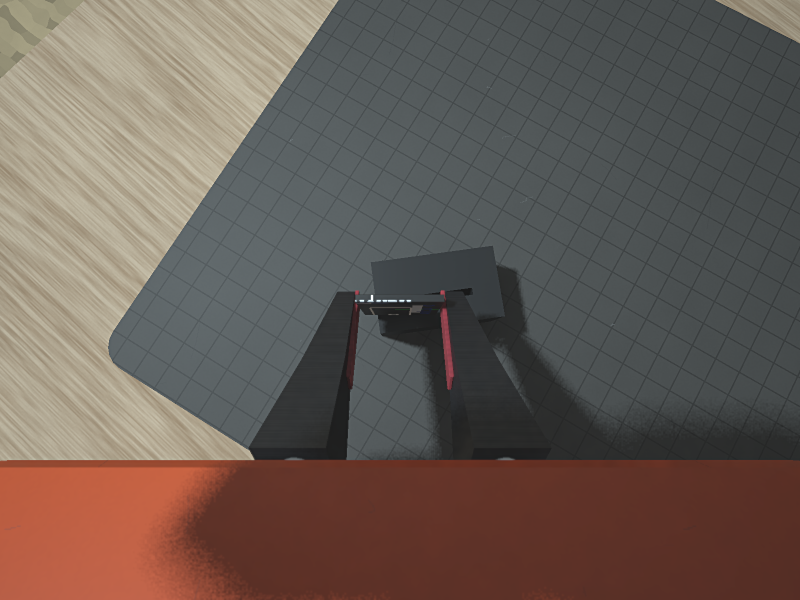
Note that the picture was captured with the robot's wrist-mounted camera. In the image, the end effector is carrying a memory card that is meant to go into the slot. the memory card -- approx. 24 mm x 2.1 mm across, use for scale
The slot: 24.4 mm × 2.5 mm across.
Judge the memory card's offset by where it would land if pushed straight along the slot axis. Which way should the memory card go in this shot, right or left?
It should go right.

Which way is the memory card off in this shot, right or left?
It's off to the left.

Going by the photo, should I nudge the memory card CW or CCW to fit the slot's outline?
Nudge it 8° CCW.

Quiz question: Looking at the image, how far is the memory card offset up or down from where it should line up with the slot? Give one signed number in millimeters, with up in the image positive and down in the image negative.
-6 mm
